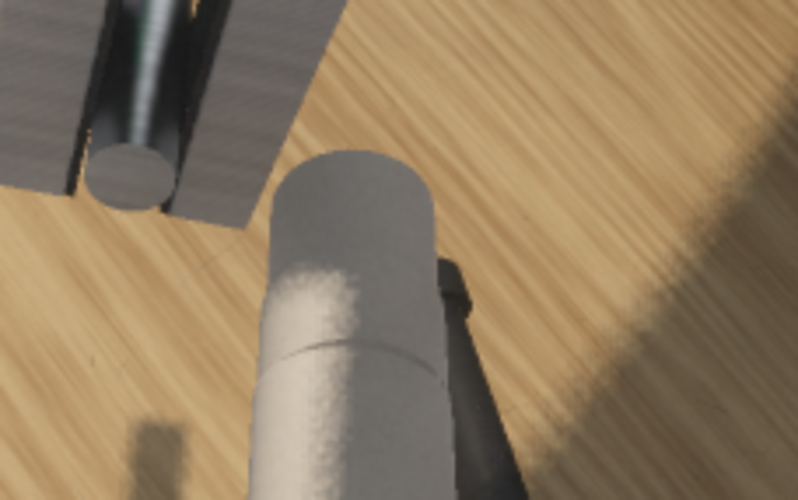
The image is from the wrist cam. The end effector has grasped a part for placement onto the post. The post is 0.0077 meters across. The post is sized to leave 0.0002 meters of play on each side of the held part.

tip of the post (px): [129, 178]
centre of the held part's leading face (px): [352, 210]
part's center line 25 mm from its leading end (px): [352, 436]
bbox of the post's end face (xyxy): [83, 144, 175, 211]
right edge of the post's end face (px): [175, 180]
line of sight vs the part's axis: 41°
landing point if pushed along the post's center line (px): [352, 187]
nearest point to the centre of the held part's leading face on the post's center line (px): [126, 200]
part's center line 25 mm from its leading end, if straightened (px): [352, 446]
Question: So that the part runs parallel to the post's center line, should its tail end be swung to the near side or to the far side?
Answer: far side
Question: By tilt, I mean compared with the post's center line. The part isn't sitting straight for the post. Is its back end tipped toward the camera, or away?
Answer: Toward
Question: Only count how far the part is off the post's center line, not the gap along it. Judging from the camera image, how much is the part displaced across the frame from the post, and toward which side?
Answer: 18.5 mm toward the right
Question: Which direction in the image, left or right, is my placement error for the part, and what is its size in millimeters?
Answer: Right, 18.5 mm
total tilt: 3°
